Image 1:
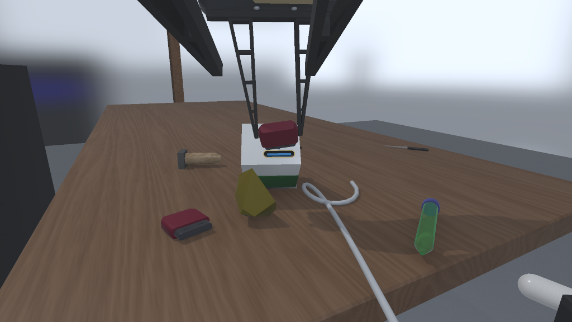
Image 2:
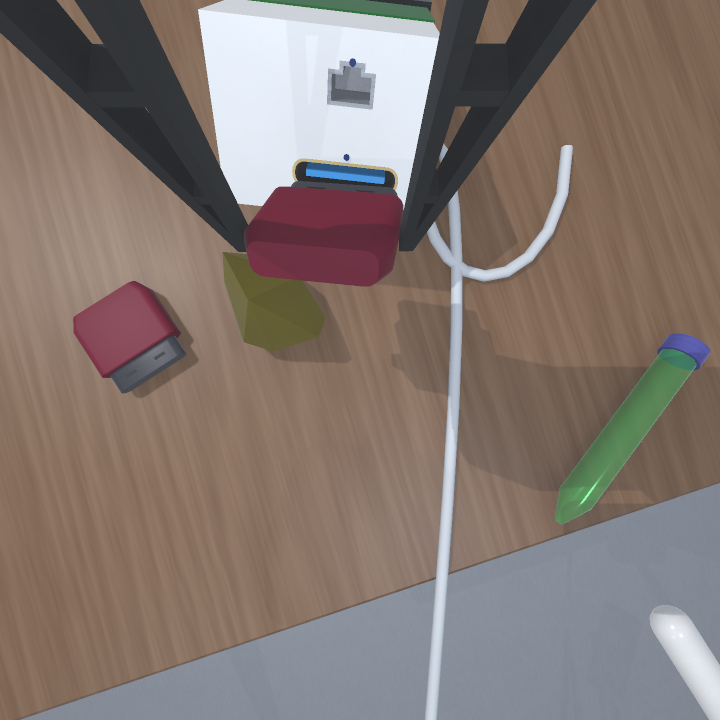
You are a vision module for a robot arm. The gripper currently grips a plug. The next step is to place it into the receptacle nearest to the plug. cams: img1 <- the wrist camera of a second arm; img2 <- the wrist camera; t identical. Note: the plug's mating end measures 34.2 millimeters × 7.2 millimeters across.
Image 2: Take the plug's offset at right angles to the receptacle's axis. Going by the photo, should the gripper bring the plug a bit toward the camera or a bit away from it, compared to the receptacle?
A bit away from the camera, 1.6 mm.
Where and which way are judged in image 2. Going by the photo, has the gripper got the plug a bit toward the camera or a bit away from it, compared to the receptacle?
A bit toward the camera, 1.6 mm.
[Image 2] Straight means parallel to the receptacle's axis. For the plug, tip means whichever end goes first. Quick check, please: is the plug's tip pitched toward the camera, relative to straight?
Yes
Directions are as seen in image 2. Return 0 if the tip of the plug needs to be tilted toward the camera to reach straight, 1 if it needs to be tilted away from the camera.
1
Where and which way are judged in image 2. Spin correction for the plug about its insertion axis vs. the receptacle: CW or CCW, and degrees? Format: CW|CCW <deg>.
CW 5
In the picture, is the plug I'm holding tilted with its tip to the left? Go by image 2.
No
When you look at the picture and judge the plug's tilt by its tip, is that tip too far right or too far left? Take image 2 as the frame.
The tip is too far right.
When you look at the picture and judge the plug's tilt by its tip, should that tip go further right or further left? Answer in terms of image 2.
The tip should go further left.
